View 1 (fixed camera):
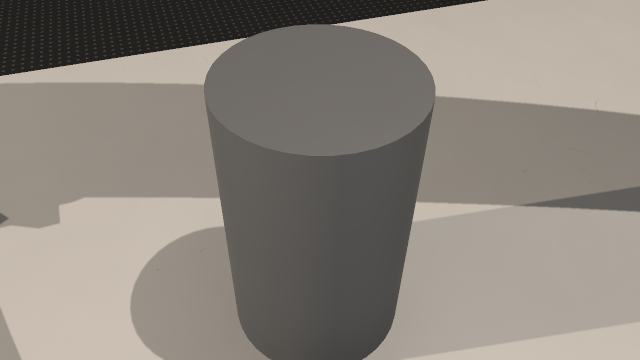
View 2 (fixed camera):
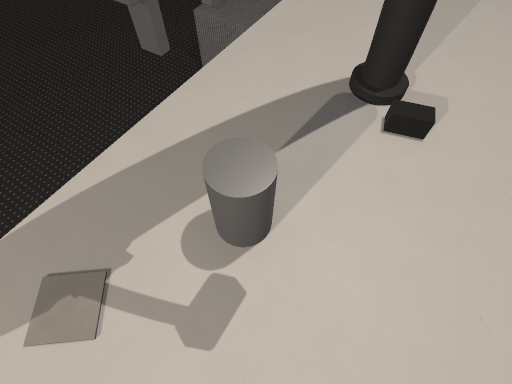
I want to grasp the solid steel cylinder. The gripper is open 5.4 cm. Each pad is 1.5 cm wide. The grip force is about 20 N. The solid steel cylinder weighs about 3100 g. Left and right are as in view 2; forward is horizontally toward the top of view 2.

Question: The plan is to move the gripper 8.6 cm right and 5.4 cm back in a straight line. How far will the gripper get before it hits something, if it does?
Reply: All the way
